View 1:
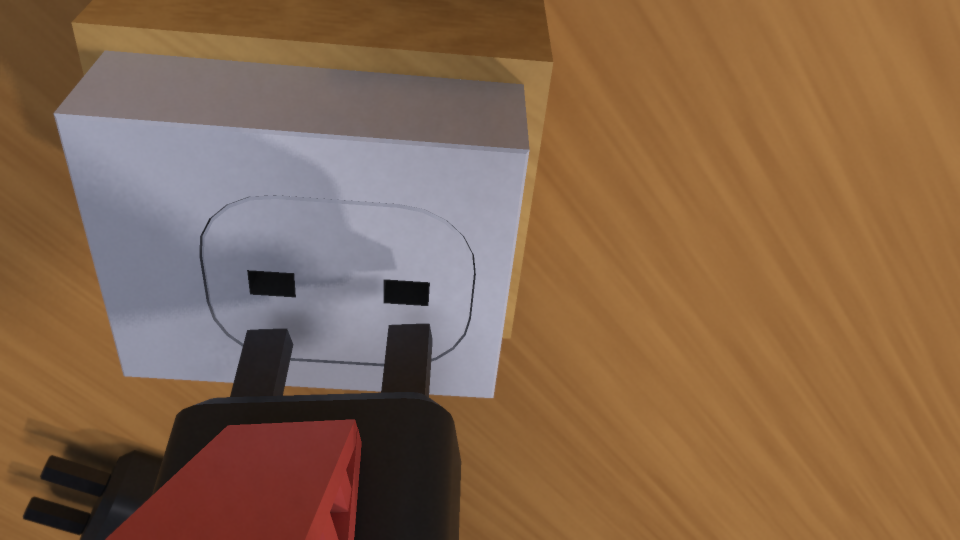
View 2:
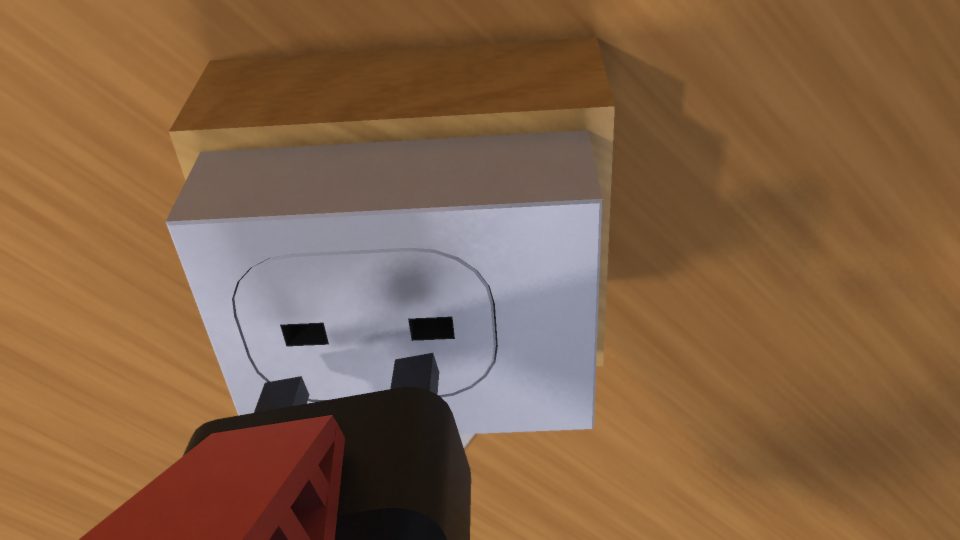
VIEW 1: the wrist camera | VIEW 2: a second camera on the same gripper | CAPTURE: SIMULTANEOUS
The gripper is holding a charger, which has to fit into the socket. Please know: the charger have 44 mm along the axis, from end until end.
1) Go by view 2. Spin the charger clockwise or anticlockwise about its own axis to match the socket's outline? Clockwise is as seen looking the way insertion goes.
clockwise
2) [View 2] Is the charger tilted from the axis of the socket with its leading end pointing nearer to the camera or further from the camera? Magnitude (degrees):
8° further
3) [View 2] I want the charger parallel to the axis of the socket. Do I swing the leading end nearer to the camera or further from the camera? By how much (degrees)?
8° nearer
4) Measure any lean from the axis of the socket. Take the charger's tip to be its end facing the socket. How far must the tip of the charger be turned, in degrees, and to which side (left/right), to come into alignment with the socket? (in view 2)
2 degrees, left
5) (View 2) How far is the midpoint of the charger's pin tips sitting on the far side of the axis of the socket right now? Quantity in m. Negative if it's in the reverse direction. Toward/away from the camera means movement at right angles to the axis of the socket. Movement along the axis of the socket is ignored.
0.0003
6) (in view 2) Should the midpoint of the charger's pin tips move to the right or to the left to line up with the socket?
right
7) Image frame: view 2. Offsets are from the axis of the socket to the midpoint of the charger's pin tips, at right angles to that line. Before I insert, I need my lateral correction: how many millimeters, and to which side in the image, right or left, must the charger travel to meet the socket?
1.5 mm, right
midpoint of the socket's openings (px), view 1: [339, 288]
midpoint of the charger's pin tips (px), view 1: [340, 332]
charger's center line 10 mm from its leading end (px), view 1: [332, 386]
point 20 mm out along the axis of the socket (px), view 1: [321, 377]
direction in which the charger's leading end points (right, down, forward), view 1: [0.01, -0.74, 0.67]
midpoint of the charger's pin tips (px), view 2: [352, 375]
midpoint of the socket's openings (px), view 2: [368, 331]
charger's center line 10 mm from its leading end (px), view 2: [342, 416]
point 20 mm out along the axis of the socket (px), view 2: [354, 422]
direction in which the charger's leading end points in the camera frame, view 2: [0.01, -0.51, 0.86]
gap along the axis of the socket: 0.0102 m
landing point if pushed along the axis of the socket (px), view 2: [359, 331]
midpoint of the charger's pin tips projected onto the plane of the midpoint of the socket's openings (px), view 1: [348, 289]
